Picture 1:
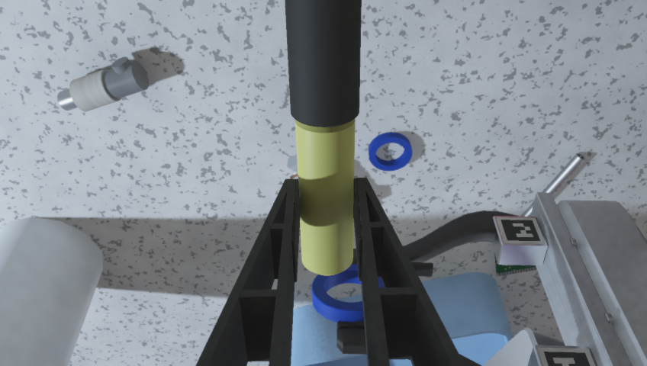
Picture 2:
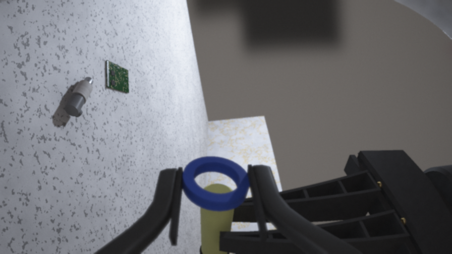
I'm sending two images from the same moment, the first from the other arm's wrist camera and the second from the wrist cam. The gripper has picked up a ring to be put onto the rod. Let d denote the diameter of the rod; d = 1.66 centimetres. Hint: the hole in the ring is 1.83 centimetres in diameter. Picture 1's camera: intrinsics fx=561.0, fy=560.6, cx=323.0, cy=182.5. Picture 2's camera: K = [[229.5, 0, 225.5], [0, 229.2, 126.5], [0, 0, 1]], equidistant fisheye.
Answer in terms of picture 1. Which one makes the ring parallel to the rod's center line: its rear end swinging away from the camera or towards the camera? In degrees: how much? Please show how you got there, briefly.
Leading end at (350, 285)
10 mm back along its center line: (350, 309)
If it were straight, that would be at (350, 307)
The difference has a component of 2.2 px towards the camera
At about 2.06 px/mm, that's 2.2 / 2.06 = 1.1 mm
Its rear end leans asin(1.1 / 10) = 6° that way, so its leading end points away from the camera
=> Away, 6 deg

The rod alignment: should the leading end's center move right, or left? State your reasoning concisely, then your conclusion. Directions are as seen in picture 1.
Leading end at (350, 285), rod at (327, 262)
Gap along the axis ≈ 11.5 mm
Pushed straight on, it lands at (351, 259)
Its miss has a component of 23.7 px right
Scale that way ≈ 3.06 px/mm
Offset = 23.7 / 3.06 = 7.7 mm
=> Left

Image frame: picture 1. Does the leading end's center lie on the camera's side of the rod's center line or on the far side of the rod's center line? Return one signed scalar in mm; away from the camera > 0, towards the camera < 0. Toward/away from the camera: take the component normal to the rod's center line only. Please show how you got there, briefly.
Picture 1: leading end at (350, 285), rod at (327, 262)
Picture 2: leading end at (215, 186), rod at (217, 192)
Let g be the gap along the axis, d the offset away from picture 1's camera, and s the offset to the right in picture 1
s ≈ 7.8 mm
In picture 1 it looks 7.8 mm out along the axis: 0.77 g - 0.64 d + 0.02 s = 7.8
In picture 2 it looks -1.3 mm across the axis (right is positive): -1.0 d + 0.05 s = -1.3
Solving: g = 11.3 mm, d = 1.7 mm
=> 1.7
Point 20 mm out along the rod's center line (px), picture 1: (328, 307)
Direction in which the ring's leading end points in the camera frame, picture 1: [-0.01, -0.90, -0.43]
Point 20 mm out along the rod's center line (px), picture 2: (219, 158)
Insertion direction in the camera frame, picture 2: [-0.06, 0.87, 0.49]
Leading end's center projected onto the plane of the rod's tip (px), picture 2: (214, 205)

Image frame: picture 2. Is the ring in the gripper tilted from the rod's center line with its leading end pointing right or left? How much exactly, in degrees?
Left, 6 deg

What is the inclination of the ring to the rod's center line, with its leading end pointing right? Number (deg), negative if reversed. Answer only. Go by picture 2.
-6
